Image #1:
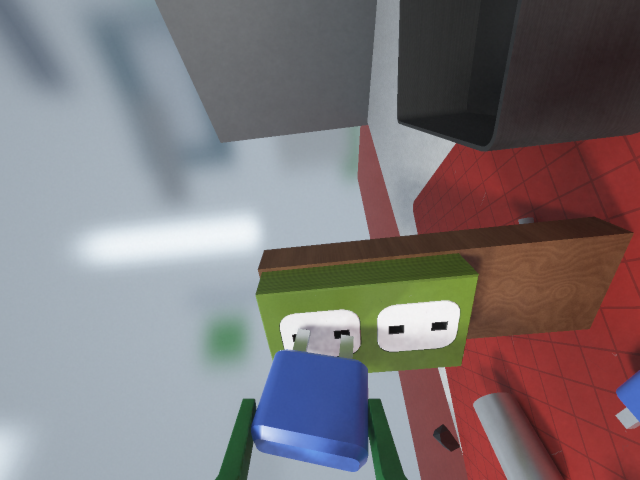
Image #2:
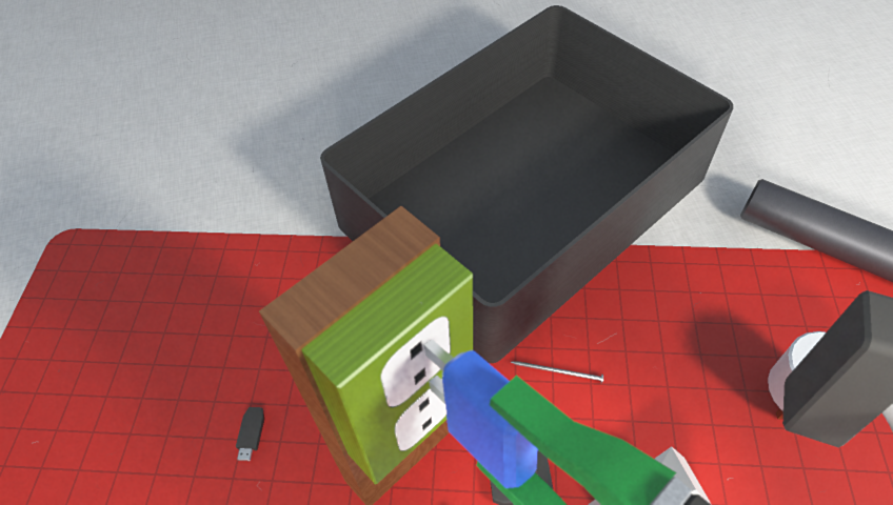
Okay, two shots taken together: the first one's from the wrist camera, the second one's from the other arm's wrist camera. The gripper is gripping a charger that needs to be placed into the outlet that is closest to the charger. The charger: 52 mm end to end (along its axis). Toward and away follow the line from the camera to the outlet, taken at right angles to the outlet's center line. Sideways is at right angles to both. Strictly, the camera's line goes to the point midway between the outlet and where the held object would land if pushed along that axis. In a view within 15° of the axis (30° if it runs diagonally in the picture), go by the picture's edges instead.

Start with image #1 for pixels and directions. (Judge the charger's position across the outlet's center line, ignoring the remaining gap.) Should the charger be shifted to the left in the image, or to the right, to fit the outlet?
It should be shifted to the left.
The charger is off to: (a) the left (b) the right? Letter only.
b
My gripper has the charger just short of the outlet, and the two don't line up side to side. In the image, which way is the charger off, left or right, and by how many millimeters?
Right, 2.4 mm
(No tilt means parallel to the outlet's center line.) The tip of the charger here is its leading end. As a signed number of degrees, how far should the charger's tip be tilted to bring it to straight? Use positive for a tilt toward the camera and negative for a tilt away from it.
-3°
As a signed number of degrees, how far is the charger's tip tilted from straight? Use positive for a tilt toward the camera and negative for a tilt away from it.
+3°
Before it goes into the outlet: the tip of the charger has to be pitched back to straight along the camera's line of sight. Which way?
Away from the lens
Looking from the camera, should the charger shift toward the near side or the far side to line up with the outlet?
Far side
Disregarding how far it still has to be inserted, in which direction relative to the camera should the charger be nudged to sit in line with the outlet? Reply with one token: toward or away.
away
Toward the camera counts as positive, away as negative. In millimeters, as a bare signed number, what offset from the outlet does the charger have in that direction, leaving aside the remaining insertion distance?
3.9
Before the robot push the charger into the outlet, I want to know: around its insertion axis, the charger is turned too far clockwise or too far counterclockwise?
Too far clockwise
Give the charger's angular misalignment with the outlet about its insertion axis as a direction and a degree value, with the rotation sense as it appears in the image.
clockwise 7 deg
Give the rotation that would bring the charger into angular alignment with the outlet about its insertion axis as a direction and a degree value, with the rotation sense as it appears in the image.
anticlockwise 7 deg
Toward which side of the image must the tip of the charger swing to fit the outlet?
Left
